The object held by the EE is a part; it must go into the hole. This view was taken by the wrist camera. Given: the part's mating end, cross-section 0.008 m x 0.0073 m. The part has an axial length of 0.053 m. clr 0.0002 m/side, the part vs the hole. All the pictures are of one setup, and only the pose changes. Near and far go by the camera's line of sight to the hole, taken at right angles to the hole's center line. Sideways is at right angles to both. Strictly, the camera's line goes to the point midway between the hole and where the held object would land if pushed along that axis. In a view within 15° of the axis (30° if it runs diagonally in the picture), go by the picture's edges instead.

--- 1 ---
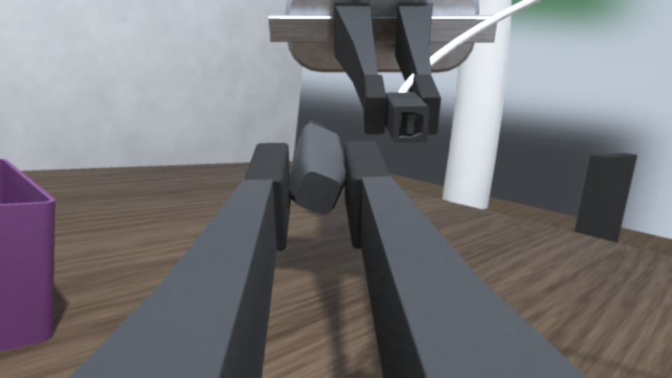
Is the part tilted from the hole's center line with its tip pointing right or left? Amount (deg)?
left, 1°
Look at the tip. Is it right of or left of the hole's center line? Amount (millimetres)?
left, 28.5 mm
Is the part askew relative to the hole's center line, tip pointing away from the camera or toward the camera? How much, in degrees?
away, 3°
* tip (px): [316, 136]

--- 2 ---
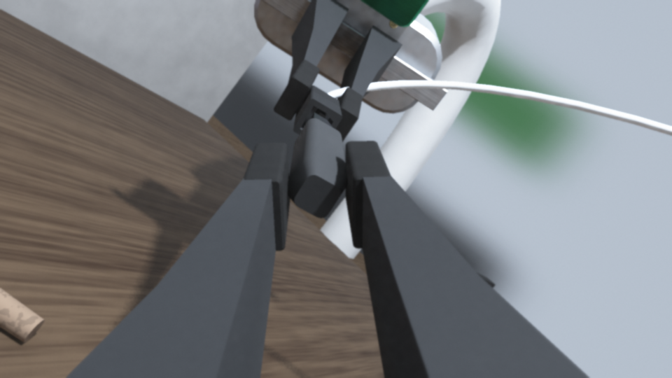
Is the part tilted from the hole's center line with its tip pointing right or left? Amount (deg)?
0°
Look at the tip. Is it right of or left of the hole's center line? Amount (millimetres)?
right, 0.1 mm
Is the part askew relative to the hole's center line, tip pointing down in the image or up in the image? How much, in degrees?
0°
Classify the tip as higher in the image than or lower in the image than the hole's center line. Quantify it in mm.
0.0 mm
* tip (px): [318, 129]

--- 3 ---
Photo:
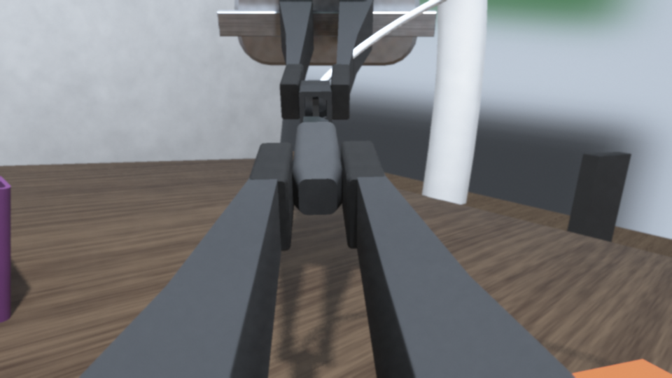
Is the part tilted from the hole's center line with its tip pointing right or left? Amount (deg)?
0°
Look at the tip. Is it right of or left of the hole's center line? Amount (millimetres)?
0.0 mm
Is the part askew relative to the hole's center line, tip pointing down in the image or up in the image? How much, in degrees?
0°
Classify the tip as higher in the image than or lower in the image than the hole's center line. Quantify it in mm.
0.0 mm
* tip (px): [316, 129]

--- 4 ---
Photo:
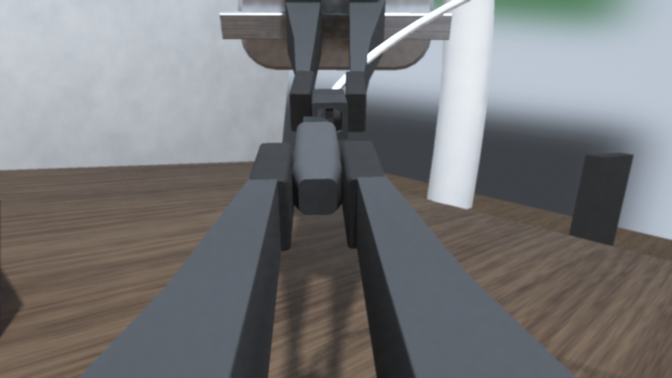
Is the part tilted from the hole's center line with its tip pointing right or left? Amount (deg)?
0°
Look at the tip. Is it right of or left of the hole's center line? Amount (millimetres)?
left, 4.4 mm
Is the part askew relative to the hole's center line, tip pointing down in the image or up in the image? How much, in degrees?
0°
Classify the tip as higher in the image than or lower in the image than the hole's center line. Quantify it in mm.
higher, 0.1 mm
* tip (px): [316, 129]

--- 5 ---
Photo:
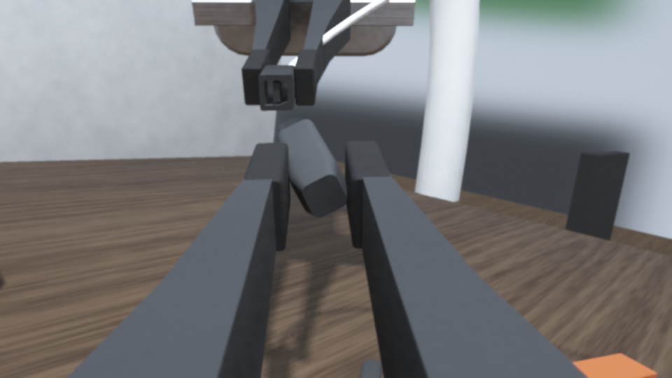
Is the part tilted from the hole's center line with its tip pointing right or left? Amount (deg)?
left, 8°
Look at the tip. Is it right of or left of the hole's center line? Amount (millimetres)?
right, 7.2 mm
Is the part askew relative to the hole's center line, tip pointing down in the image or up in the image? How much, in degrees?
0°
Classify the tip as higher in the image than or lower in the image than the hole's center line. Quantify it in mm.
lower, 6.4 mm
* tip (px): [295, 130]

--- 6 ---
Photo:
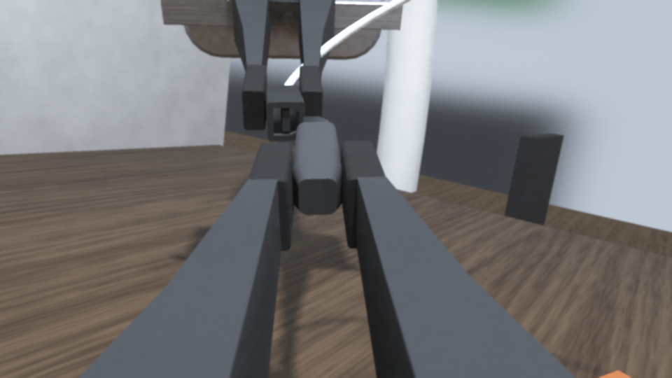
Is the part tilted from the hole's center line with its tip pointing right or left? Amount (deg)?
right, 5°
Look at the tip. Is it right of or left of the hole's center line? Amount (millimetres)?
right, 7.8 mm
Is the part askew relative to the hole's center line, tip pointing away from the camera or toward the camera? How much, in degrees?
away, 4°
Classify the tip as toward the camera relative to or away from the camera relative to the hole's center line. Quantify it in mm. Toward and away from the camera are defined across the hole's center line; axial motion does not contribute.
away, 3.5 mm
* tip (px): [316, 129]
